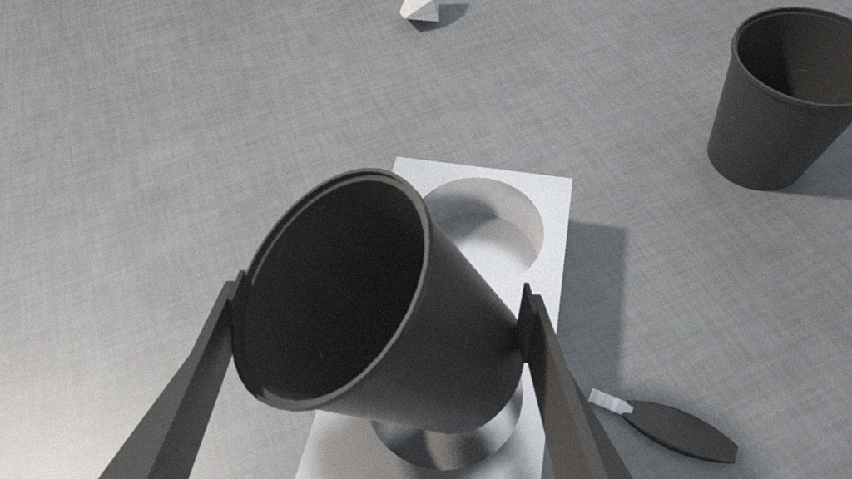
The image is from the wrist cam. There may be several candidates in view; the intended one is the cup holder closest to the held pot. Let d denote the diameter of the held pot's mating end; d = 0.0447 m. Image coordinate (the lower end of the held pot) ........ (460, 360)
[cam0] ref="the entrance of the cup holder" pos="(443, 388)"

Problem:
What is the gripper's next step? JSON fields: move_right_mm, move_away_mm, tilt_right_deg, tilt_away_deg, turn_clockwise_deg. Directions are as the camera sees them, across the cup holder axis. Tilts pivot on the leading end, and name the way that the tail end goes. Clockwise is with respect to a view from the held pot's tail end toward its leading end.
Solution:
{"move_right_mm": -5.9, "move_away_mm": 0.9, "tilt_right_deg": 31, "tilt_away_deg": 1, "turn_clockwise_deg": 0}
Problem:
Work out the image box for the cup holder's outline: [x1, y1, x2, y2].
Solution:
[365, 317, 523, 469]
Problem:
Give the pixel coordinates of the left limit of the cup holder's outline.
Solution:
(364, 391)
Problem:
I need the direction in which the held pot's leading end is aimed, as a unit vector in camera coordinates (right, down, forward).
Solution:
[0.57, 0.45, 0.69]
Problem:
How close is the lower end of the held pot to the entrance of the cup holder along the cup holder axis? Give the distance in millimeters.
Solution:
25 mm
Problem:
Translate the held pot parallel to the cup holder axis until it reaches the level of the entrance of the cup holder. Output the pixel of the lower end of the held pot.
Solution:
(460, 389)
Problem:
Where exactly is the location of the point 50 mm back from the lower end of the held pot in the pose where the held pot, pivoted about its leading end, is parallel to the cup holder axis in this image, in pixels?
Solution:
(458, 277)
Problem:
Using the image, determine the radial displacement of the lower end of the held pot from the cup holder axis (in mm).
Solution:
6 mm
